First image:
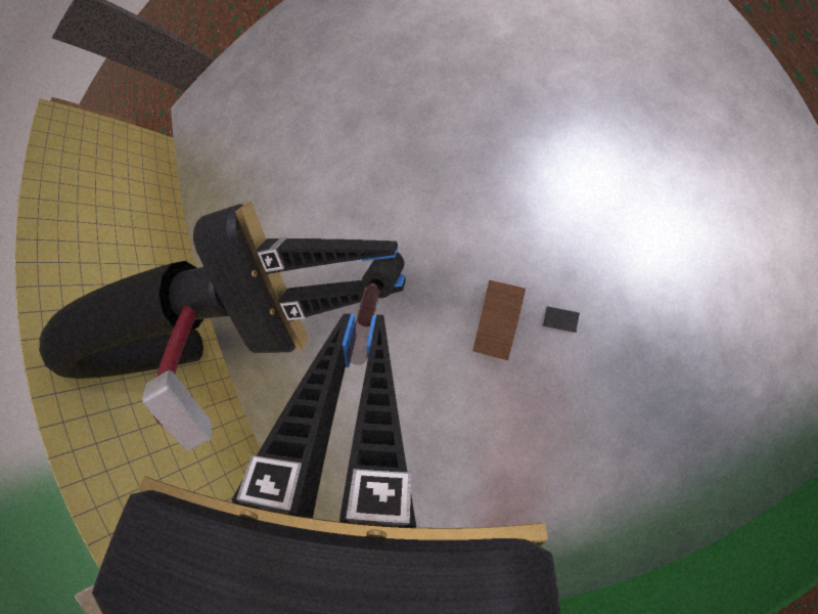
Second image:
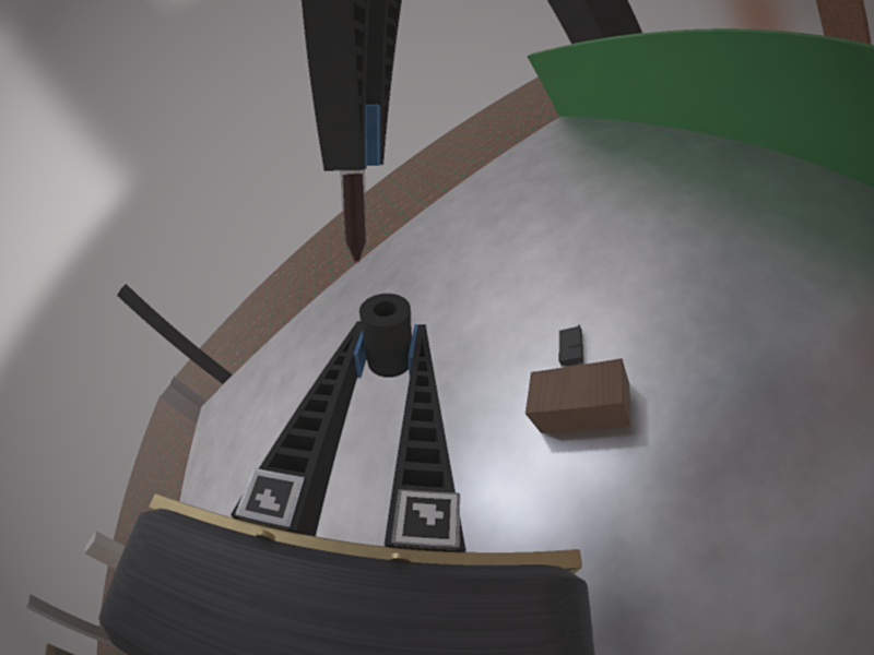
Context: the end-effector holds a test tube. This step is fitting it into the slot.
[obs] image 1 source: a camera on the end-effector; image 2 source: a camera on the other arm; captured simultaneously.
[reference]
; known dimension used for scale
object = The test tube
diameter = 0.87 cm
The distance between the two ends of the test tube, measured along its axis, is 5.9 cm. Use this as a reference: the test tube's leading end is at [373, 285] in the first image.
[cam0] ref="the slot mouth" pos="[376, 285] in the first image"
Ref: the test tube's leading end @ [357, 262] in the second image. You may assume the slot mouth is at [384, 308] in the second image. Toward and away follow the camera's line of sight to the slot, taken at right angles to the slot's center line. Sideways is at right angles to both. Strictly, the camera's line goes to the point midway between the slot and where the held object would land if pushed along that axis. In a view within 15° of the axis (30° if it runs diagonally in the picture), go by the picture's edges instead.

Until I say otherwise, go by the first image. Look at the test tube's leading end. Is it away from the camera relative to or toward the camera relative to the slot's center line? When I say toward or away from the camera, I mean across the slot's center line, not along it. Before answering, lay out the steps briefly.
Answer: The first image: tip at [373, 285], slot at [376, 285]
The second image: tip at [357, 262], slot at [384, 308]
Let g be the gap along the axis, d the offset away from the first image's camera, and s the offset to the right in the first image
s ≈ -1.6 mm
In the first image it looks 0.9 mm out along the axis: 0.62 g + 0.78 d = 0.9
In the second image it looks 18.6 mm out along the axis: 0.77 g - 0.5 d + 0.39 s = 18.6
Solving: g = 17.0 mm, d = -12.3 mm
Final answer: Toward
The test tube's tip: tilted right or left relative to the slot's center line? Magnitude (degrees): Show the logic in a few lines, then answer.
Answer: Tip at [373, 285]
50 mm back along its center line: [359, 343]
If it were straight, that would be at [339, 345]
The difference has a component of 17.2 px right
At about 2.23 px/mm, that's 17.2 / 2.23 = 7.7 mm
Its rear end leans asin(7.7 / 50) = 9° that way, so its tip points left
Final answer: Left, 9 degrees
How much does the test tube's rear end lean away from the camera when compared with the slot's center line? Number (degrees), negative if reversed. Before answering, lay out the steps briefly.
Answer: If it were straight, the test tube would be seen about 39° from end-on
It's seen about 32° from end-on
Its rear end leans 39 - 32 = 7° toward the camera, so its tip points away from the camera
Final answer: -7
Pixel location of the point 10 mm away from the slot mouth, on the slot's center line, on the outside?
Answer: [371, 294]
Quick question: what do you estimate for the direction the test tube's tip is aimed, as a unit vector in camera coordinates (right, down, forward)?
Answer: [0.04, -0.59, 0.81]
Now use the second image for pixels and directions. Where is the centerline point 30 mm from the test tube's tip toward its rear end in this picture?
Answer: [353, 183]
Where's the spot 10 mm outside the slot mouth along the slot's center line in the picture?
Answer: [383, 288]
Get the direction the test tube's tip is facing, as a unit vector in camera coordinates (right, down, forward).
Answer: [-0.03, 0.85, 0.53]
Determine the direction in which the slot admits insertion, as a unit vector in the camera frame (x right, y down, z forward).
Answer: [-0.02, 0.72, 0.70]
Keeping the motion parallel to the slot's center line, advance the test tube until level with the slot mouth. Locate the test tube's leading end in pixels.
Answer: [361, 297]
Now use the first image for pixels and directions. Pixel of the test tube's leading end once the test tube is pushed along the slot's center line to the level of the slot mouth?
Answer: [382, 269]
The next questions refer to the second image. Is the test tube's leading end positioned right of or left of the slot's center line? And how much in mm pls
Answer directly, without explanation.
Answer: Left, 8.6 mm
